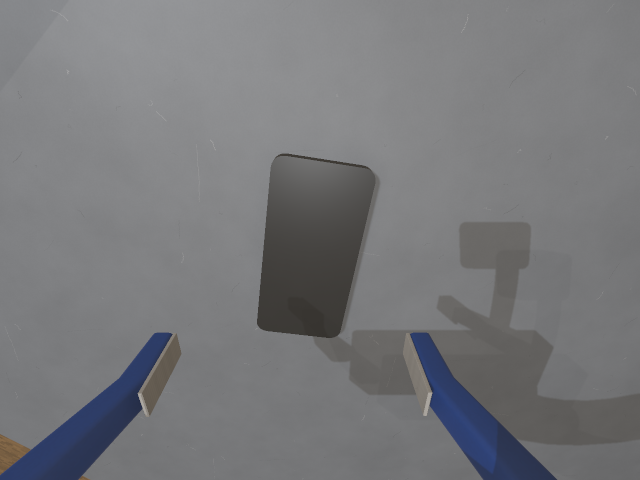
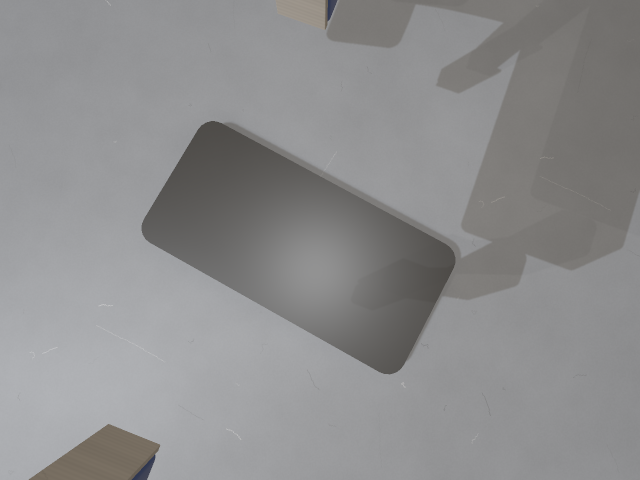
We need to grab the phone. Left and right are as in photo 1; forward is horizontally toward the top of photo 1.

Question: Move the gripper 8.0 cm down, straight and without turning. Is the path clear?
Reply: Yes.

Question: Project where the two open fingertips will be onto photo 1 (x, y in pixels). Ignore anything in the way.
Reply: (226, 256) and (373, 256)
